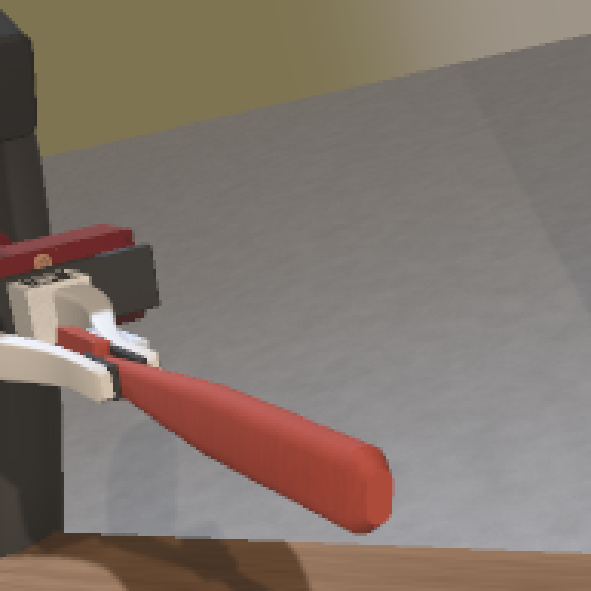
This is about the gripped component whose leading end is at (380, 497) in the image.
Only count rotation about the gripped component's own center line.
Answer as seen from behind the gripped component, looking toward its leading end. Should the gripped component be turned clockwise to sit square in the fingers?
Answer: Yes

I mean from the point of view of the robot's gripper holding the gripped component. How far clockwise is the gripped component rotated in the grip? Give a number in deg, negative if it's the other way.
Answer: -9
